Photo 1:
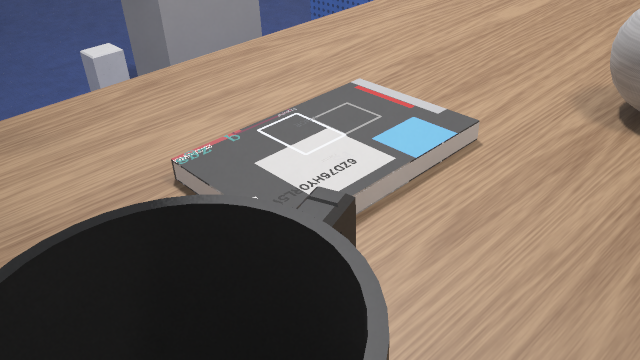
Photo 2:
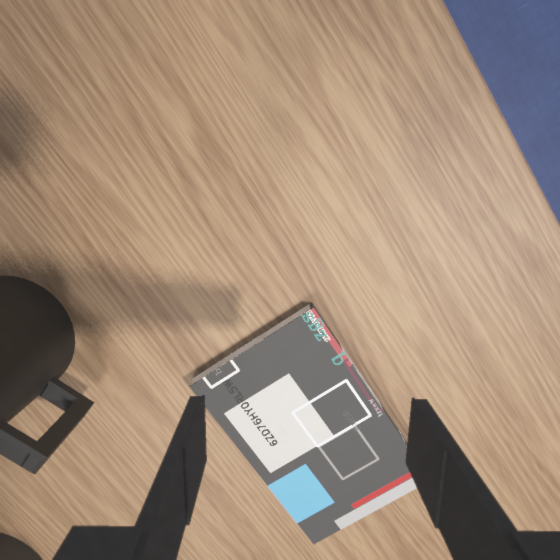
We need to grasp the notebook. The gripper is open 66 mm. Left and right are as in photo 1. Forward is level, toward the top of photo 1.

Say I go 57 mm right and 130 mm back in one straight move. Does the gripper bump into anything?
No
